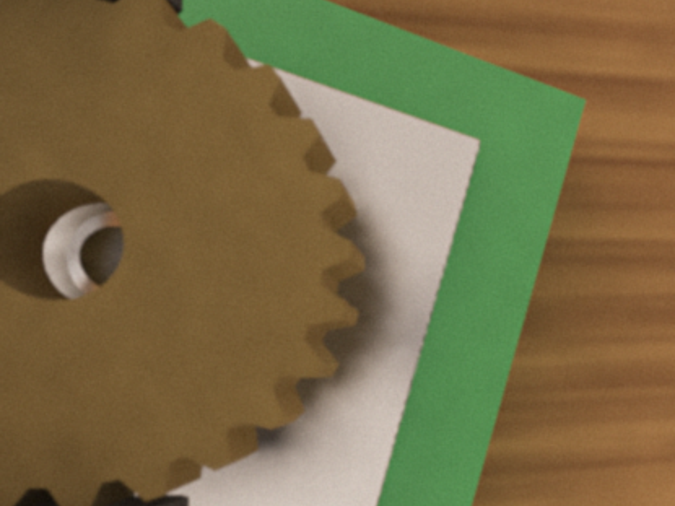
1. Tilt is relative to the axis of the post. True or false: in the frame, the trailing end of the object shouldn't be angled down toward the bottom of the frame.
False

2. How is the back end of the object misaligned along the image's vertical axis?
Tilted up
